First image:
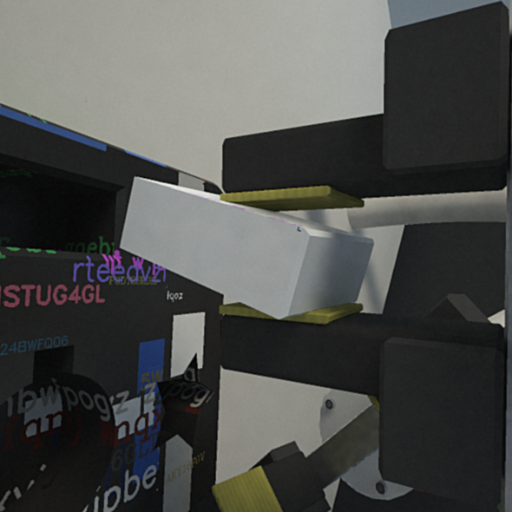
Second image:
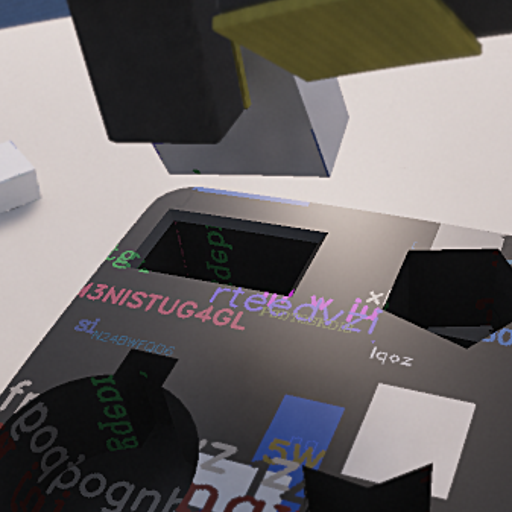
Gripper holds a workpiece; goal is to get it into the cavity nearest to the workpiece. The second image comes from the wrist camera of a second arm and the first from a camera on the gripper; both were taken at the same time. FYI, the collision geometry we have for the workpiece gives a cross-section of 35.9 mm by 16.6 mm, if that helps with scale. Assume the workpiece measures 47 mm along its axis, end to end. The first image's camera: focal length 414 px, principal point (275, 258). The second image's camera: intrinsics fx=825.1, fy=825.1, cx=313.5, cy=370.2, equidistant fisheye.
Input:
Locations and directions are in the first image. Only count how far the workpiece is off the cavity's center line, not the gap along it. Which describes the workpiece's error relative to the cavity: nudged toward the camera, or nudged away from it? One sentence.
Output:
It's nudged away from the camera.
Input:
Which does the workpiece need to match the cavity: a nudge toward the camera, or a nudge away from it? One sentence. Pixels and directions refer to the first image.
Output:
It needs a nudge toward the camera.
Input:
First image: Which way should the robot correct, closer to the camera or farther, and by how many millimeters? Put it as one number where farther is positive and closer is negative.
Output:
-12.5 mm
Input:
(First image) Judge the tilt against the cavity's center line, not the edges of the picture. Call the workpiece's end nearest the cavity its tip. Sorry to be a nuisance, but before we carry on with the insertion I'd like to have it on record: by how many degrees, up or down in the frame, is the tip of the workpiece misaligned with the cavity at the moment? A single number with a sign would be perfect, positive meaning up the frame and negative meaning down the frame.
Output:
+15°
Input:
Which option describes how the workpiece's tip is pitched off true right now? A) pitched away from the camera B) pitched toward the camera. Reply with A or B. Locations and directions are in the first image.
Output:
A
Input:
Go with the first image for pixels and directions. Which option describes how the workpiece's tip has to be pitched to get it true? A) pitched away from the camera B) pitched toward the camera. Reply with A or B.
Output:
B
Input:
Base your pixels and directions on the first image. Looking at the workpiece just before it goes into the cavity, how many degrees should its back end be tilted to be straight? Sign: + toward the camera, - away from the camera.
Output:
-7°
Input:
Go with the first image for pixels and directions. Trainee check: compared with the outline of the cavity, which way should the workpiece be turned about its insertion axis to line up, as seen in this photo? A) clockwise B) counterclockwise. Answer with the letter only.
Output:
A
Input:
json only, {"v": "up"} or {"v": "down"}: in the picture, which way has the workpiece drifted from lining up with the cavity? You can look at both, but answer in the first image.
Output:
{"v": "down"}
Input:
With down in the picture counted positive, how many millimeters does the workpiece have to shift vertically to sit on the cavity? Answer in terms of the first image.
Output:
-2.4 mm
